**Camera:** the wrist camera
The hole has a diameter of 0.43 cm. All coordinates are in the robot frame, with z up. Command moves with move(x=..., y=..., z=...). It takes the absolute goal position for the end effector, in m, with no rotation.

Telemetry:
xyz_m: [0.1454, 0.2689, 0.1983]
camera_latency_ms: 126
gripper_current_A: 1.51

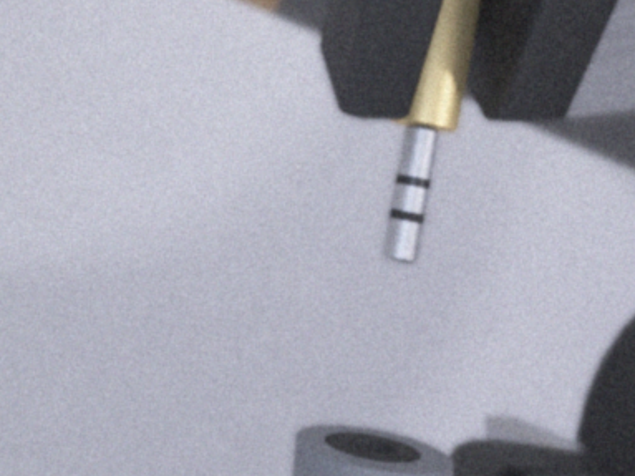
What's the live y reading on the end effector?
0.2689
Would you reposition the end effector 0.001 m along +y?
move(x=0.1454, y=0.2699, z=0.1983)
